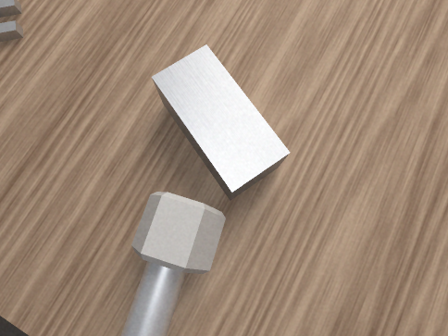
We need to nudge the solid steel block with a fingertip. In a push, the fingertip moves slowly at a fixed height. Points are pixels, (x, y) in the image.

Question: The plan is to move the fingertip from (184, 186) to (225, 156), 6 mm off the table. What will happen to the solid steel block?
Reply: It slides, and turns counterclockwise by about 20° (seen from above).
